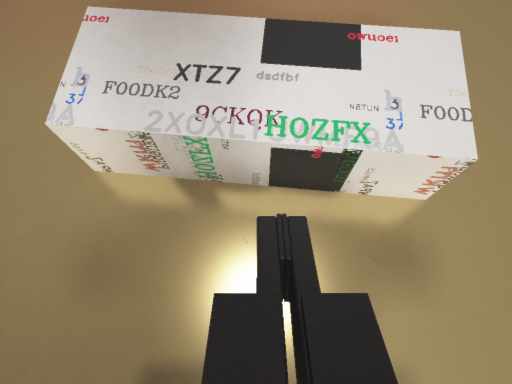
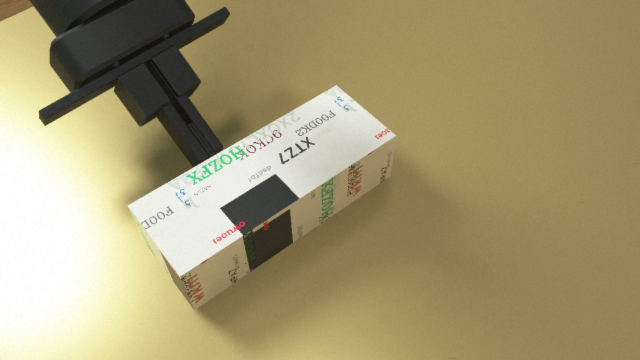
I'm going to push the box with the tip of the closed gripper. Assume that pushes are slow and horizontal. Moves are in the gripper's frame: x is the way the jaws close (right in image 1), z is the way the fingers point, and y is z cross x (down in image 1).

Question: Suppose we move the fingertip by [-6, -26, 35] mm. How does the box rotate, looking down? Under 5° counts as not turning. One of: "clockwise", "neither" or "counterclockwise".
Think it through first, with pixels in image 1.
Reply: The push goes from [280, 234] to [264, 135].
In image 1, it goes mostly up.
The center of mass is at [262, 106]. Projected to the push's height, it's at [262, 120].
The push's line passes through the center of mass.
Pushing up, through the center of mass, slides it with almost no turn.
Answer: neither

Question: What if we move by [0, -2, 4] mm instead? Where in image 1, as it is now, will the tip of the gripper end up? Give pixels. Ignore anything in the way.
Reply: [280, 225]

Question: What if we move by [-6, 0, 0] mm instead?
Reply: [263, 234]
